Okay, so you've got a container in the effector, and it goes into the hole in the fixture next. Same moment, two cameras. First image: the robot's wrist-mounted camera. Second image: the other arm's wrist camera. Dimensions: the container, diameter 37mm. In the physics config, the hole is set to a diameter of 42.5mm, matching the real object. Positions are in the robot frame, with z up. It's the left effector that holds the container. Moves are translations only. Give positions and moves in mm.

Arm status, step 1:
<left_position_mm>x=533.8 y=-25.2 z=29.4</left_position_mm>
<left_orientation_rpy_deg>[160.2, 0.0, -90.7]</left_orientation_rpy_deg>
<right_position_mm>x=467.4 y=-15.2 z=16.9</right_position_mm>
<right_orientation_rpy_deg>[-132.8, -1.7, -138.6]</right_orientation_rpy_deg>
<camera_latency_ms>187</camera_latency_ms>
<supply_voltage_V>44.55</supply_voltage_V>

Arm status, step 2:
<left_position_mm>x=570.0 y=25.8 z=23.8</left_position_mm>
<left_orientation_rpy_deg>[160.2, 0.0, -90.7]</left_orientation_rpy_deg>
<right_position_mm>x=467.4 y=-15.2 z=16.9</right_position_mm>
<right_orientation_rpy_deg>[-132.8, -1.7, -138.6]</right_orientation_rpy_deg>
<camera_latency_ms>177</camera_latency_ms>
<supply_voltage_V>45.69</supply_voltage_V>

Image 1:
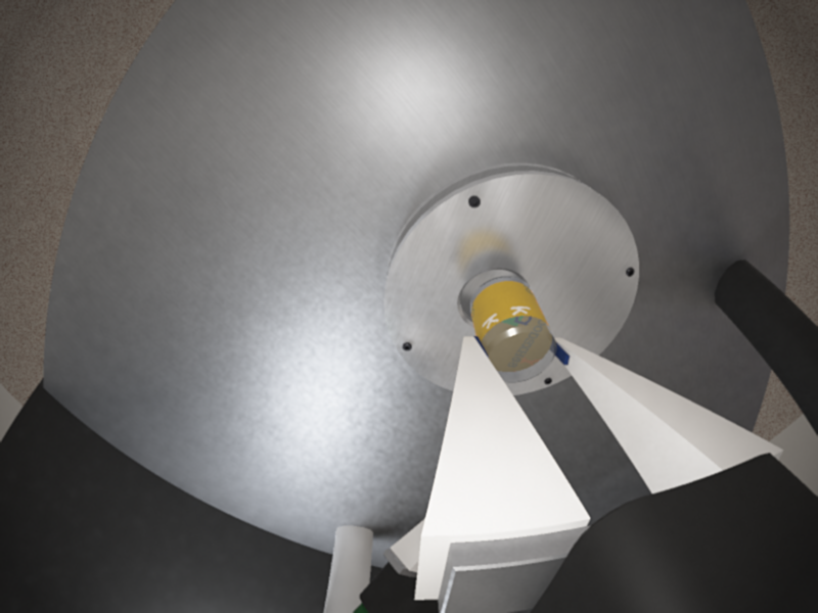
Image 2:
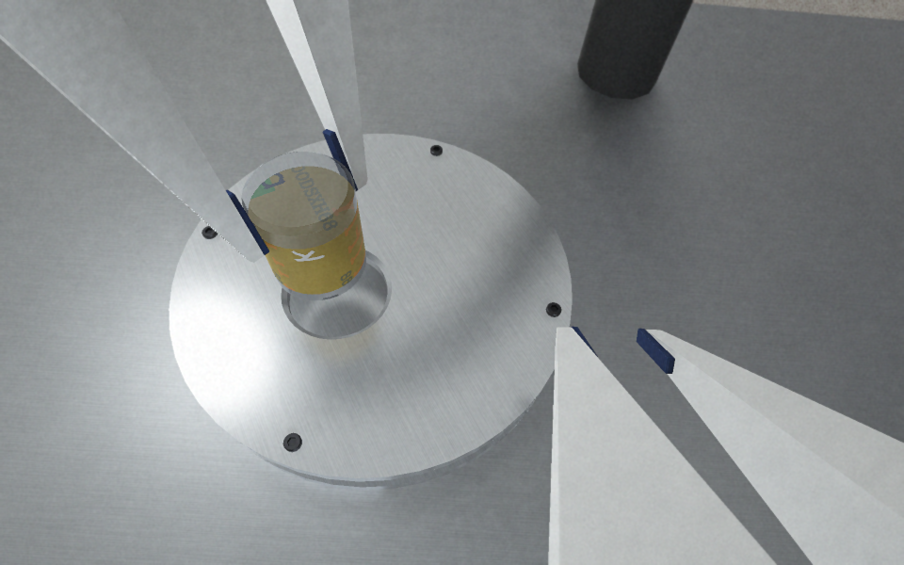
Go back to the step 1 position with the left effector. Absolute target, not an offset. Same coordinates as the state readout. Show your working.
Now at x=570.0 y=25.8 z=23.8
Move by x=-36.2 y=-51.0 z=5.6
x: 570.0 - 36.2 = 533.8
y: 25.8 - 51.0 = -25.2
z: 23.8 + 5.6 = 29.4
So: x=533.8 y=-25.2 z=29.4

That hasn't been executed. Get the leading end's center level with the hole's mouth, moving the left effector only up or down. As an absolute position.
x=570.0 y=25.8 z=12.1
